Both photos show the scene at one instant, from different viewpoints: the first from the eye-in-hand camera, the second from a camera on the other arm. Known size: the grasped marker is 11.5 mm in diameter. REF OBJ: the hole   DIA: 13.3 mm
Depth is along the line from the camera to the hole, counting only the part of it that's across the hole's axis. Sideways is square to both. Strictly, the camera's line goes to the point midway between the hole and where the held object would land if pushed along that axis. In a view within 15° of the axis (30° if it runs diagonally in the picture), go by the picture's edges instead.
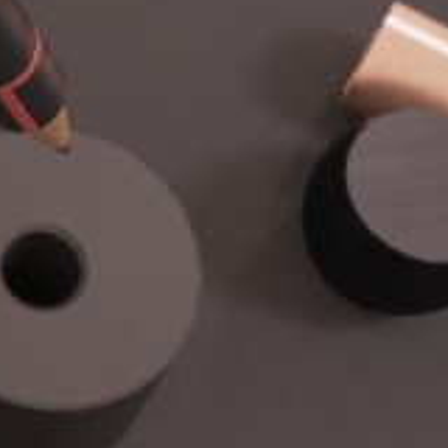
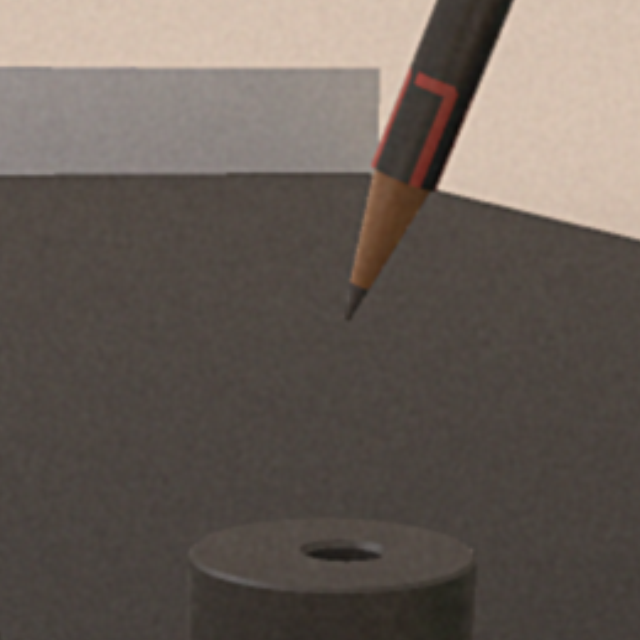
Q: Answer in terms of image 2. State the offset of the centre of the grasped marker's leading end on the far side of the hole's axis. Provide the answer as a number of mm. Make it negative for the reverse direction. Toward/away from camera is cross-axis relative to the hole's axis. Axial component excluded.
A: -3.2
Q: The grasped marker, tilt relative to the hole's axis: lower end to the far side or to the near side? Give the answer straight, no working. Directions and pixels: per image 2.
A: Far side
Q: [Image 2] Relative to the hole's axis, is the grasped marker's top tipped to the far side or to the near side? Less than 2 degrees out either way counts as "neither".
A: Near side
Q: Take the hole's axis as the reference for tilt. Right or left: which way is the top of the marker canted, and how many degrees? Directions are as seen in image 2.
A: Right, 21 degrees
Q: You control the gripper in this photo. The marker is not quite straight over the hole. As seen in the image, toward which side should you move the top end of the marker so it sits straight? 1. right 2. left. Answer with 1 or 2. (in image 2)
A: 2
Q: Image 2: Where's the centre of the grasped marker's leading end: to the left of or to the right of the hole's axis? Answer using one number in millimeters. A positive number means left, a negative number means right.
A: 0.3
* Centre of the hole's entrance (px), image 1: (41, 267)
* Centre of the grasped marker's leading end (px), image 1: (66, 151)
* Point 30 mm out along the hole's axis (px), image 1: (64, 198)
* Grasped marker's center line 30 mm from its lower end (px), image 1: (14, 77)
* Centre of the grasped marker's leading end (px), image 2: (346, 319)
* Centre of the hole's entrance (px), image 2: (343, 550)
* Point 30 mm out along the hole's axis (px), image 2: (347, 377)
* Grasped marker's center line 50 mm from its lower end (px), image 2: (464, 27)
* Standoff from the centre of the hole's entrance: 40.2 mm
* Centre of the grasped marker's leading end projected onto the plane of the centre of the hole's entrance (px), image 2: (342, 555)
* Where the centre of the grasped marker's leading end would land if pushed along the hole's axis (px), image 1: (35, 248)
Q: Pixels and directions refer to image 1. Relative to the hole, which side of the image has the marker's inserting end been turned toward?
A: Right
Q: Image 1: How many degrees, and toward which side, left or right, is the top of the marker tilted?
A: 18 degrees, left
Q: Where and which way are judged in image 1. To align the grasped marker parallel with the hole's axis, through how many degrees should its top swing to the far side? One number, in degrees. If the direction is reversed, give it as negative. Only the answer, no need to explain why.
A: 11
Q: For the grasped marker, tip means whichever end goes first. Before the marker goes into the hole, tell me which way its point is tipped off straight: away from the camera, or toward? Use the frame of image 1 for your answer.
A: Away
